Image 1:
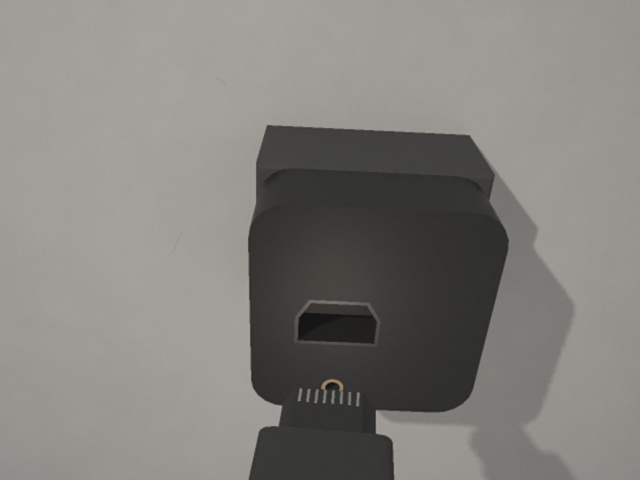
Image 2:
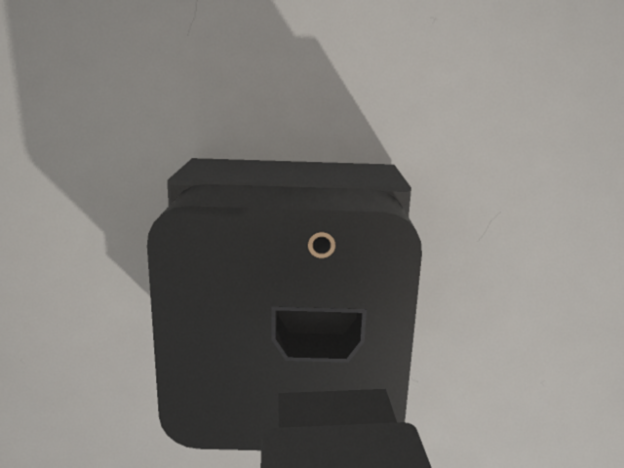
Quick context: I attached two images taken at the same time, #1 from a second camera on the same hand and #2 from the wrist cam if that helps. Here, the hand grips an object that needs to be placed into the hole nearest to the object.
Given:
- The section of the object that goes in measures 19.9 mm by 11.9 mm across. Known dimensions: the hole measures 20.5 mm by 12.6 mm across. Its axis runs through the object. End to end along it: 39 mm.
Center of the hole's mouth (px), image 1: (337, 323)
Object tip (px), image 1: (329, 409)
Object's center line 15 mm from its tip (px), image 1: (323, 468)
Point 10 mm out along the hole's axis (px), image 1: (338, 349)
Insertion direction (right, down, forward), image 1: [0.01, -0.50, 0.86]
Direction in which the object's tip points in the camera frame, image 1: [0.08, -0.50, 0.86]
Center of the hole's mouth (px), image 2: (318, 335)
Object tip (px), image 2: (331, 417)
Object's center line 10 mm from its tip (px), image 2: (337, 454)
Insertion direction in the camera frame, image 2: [0.00, -0.32, 0.95]
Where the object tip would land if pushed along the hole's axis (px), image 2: (327, 337)
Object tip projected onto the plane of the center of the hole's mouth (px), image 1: (328, 321)

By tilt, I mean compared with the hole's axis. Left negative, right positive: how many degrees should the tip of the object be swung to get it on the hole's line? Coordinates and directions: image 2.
4°

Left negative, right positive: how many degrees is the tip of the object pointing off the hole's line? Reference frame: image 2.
-4°

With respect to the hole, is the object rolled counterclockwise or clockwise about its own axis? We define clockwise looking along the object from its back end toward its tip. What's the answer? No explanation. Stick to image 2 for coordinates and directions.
Counterclockwise

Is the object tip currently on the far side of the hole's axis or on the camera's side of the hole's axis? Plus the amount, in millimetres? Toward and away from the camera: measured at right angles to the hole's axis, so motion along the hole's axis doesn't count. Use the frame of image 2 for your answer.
Far side, 0.8 mm

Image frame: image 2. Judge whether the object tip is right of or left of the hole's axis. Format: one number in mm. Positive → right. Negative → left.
2.2
